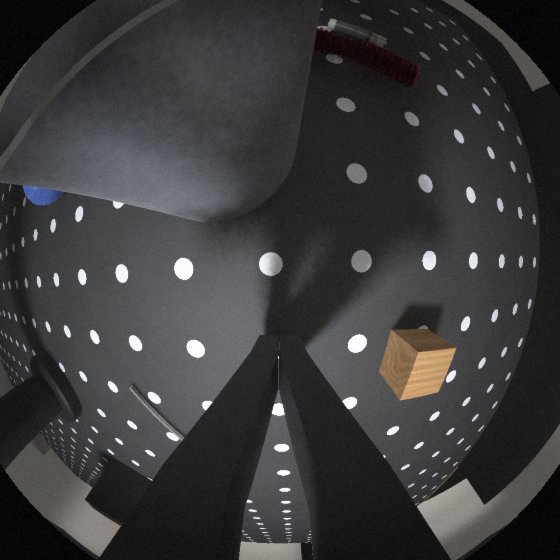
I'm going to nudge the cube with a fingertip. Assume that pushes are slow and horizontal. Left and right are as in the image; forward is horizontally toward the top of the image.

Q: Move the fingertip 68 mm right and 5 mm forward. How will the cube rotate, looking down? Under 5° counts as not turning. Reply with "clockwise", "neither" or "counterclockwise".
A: clockwise

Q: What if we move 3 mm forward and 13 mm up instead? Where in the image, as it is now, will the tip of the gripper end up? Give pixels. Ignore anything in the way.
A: (278, 362)
